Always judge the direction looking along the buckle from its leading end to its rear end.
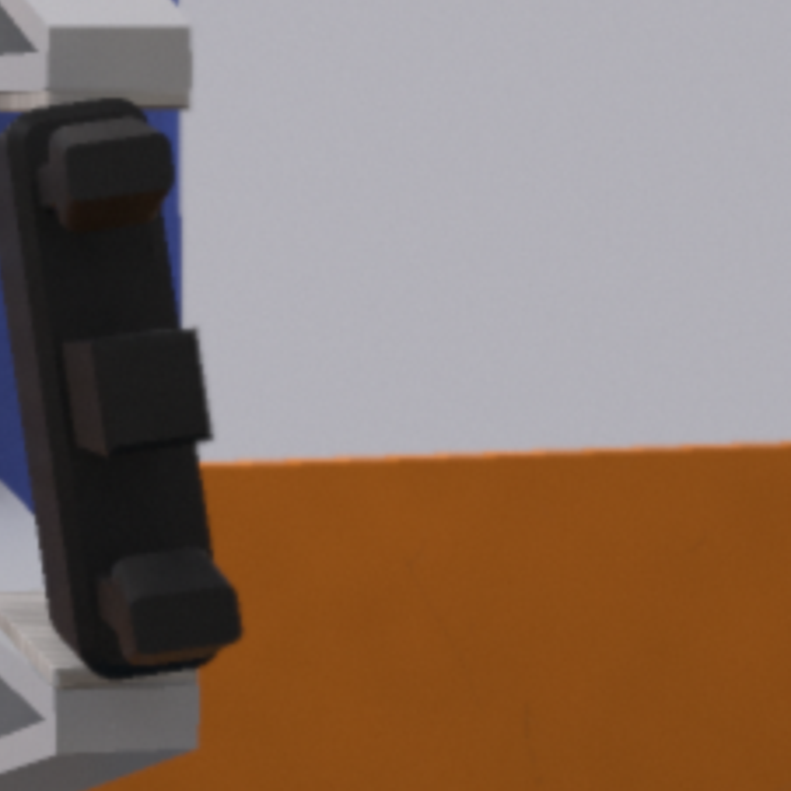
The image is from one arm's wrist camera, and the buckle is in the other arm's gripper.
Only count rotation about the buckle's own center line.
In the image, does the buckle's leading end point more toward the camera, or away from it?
Toward
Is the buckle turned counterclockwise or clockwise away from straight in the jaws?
Counterclockwise
